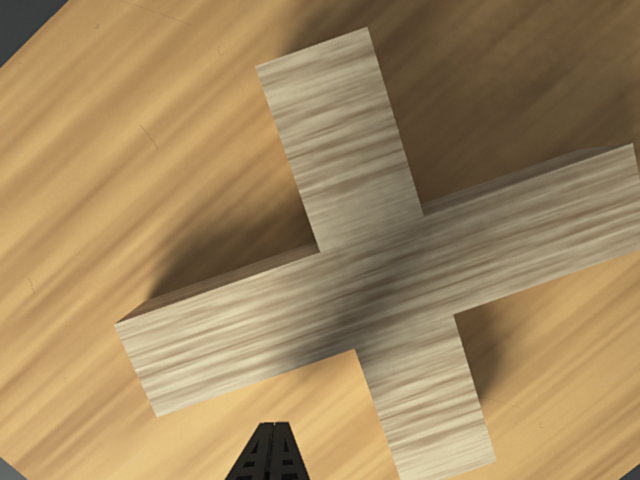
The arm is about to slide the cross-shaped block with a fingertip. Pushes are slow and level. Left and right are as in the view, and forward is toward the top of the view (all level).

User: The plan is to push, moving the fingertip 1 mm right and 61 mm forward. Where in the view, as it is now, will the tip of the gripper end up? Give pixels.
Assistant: (275, 236)

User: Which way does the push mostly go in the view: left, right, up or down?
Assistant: up

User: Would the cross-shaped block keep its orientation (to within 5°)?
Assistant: No

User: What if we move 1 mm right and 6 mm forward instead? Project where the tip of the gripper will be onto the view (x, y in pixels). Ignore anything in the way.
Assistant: (278, 419)
